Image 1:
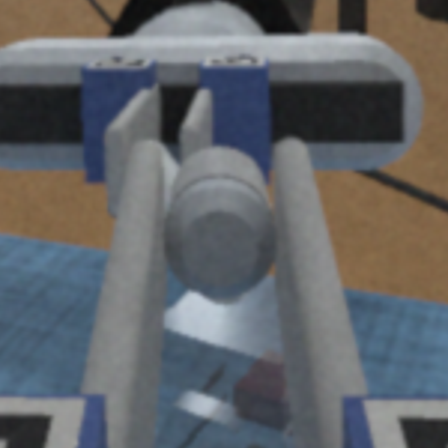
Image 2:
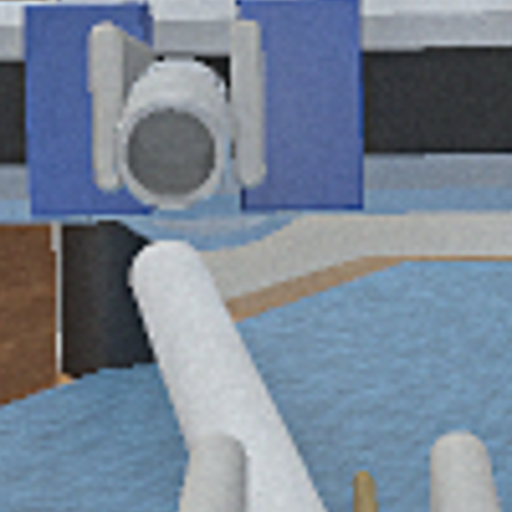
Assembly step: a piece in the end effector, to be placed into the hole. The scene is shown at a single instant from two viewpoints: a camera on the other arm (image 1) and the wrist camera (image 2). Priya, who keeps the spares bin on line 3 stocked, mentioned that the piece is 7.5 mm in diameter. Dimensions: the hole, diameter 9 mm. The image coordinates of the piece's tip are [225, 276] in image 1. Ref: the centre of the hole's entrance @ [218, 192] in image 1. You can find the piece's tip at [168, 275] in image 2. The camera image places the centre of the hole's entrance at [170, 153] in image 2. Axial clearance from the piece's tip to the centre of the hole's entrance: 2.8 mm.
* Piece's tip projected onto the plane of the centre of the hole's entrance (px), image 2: [169, 267]
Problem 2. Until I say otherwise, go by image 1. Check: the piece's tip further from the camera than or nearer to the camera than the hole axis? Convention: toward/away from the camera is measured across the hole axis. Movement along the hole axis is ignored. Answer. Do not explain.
Further
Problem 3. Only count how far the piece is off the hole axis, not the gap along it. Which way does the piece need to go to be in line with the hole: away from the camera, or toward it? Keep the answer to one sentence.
It needs to go toward the camera.
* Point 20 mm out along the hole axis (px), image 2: [161, 203]
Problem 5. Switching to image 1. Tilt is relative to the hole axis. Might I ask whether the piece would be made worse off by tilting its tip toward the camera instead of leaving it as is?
Yes
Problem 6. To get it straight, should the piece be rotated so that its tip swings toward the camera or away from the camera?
Away from the camera
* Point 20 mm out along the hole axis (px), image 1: [218, 160]
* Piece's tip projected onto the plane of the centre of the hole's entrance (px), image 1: [225, 283]
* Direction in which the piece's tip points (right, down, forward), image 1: [0.10, 0.06, -0.99]
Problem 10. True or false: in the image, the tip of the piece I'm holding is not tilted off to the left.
True
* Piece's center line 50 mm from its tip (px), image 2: [257, 489]
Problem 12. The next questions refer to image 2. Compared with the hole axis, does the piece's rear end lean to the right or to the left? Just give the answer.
Right
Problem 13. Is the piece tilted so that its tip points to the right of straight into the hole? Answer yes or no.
no
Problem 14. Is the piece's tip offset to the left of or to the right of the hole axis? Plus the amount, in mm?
Left, 0.2 mm
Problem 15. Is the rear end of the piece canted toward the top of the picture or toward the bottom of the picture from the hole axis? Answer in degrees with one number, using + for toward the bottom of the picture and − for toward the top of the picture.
1
